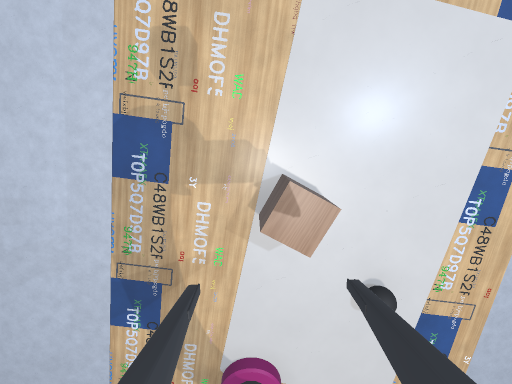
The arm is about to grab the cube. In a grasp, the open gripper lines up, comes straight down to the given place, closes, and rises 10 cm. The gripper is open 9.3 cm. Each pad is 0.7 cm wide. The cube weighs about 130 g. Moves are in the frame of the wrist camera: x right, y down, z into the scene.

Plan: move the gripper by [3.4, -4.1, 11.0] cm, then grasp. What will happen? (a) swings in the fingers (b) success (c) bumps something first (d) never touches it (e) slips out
b
